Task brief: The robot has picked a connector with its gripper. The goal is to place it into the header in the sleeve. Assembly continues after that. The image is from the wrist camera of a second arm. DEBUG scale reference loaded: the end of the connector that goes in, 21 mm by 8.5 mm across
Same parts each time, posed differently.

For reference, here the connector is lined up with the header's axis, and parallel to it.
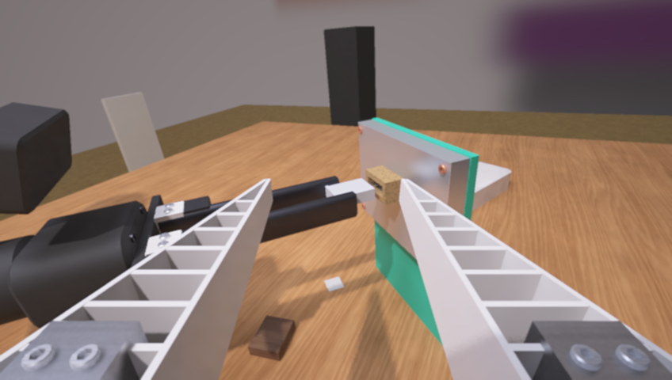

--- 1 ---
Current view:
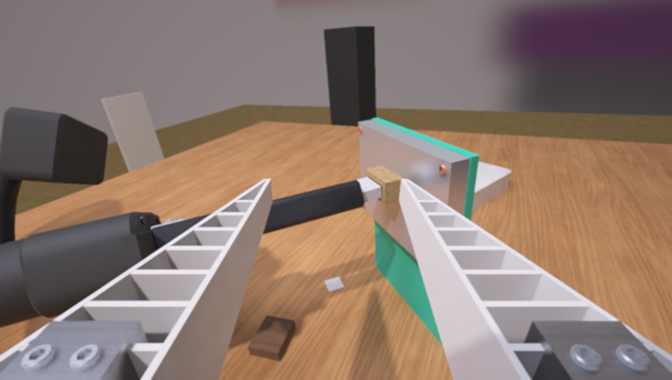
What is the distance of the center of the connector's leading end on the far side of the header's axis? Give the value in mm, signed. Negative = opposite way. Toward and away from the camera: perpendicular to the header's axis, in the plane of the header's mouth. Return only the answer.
0
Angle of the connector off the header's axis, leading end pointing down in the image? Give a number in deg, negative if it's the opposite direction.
-2
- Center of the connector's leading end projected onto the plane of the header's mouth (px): (375, 186)

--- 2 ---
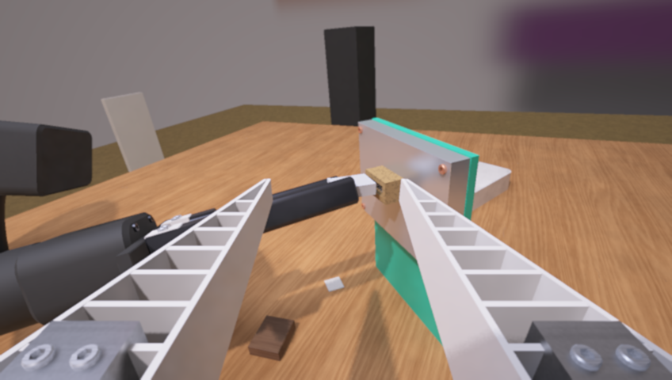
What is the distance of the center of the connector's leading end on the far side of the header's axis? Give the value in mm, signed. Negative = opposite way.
-1
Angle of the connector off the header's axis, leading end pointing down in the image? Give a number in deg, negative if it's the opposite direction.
5
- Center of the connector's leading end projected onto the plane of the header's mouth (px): (374, 182)

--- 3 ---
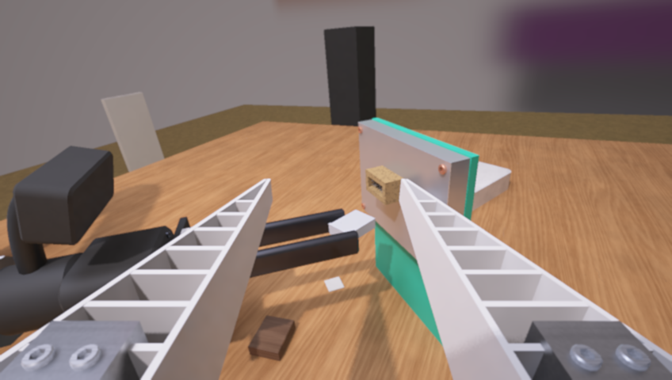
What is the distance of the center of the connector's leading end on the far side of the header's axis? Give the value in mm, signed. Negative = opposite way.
23
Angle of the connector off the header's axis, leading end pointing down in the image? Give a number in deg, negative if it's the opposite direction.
-11
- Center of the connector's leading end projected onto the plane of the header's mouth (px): (370, 216)

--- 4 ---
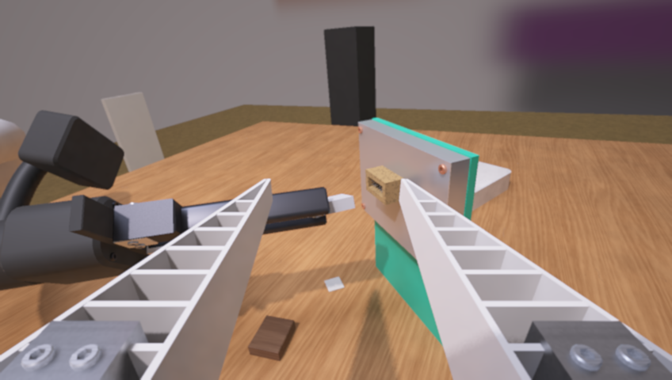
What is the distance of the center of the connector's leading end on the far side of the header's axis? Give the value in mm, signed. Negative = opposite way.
3
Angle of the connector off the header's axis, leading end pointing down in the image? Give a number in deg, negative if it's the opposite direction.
1
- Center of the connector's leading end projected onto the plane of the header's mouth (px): (374, 193)
